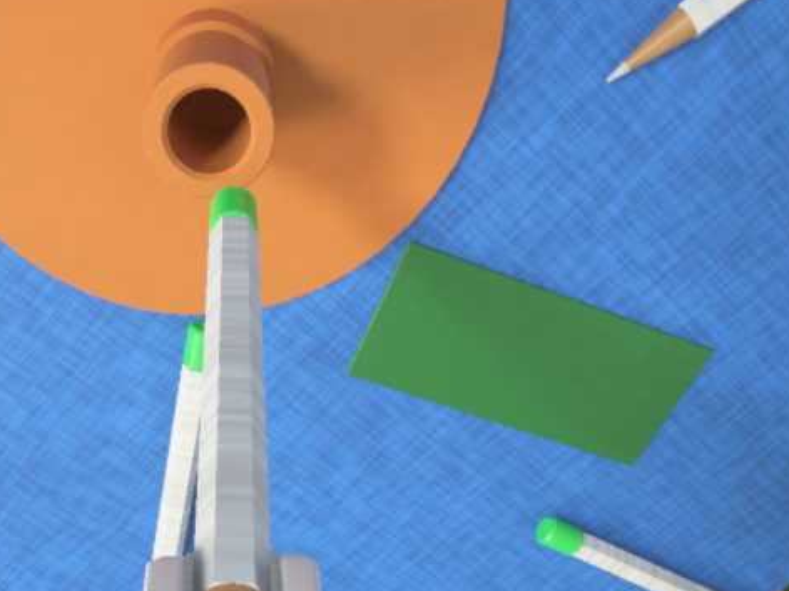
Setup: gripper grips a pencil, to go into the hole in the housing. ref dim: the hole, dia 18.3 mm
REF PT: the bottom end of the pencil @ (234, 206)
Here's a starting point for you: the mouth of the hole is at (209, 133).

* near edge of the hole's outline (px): (209, 88)
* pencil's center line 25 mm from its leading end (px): (233, 260)
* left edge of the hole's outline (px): (166, 132)
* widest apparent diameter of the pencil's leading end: 38 px
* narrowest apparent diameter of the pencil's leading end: 35 px
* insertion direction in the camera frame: [-0.01, -0.55, 0.83]
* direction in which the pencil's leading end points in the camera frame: [-0.01, -0.65, 0.76]
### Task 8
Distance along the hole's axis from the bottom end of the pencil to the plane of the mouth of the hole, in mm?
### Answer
Can't tell exactly from nearly end-on: roughly 0 to 7 mm. A side view would help.
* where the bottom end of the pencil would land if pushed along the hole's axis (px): (234, 201)
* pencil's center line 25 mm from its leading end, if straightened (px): (234, 246)
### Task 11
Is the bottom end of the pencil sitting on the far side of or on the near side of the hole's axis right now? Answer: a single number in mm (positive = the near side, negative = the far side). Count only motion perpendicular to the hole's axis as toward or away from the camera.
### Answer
-15
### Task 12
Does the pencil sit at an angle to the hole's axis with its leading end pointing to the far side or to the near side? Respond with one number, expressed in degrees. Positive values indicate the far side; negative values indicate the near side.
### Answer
-7
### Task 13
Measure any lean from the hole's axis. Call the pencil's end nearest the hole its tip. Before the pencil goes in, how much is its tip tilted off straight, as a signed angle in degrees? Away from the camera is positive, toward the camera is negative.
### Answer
-7°
